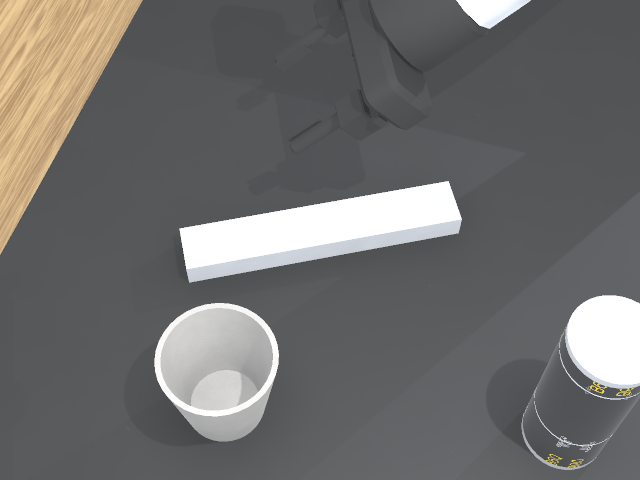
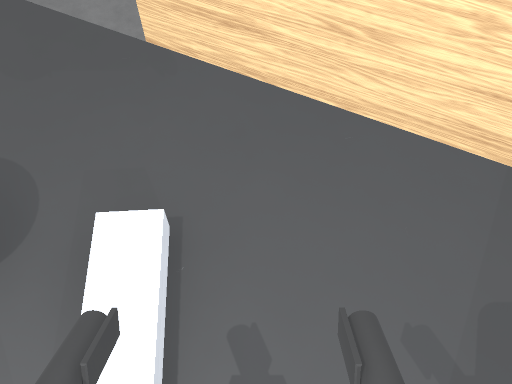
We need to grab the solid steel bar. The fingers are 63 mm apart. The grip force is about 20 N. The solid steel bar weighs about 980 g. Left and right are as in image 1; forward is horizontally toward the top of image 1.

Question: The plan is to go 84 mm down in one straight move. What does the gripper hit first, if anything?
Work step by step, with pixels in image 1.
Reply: Path of the gripper's tip: (284, 104) to (287, 176)
Height above the table: 92 mm to 9 mm
After 72 mm, a finger hits the solid steel bar at (298, 207).
Answer: The solid steel bar
